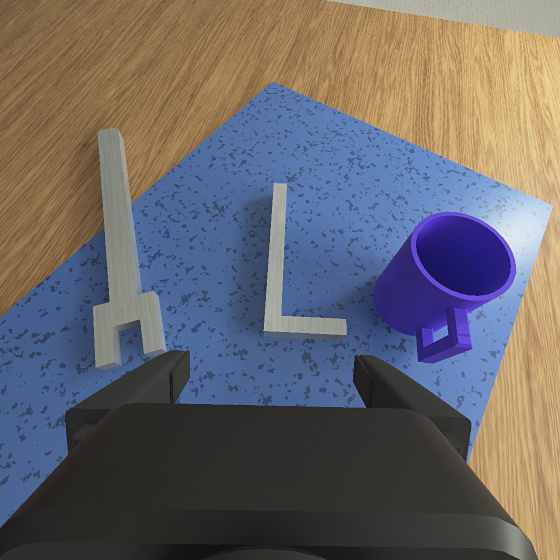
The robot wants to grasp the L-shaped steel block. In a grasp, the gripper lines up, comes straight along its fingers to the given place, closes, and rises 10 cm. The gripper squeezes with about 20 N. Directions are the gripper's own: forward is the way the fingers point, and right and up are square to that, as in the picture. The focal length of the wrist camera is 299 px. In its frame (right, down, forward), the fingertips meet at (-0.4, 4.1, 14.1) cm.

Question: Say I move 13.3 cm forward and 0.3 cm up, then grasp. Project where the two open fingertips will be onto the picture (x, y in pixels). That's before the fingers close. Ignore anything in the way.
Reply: (231, 296) and (316, 298)

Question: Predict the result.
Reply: It's held firmly, and lifts cleanly.

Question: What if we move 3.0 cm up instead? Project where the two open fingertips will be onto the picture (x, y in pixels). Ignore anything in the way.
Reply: (189, 301) and (358, 305)

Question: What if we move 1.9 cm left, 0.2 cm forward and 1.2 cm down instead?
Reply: (151, 385) and (310, 389)
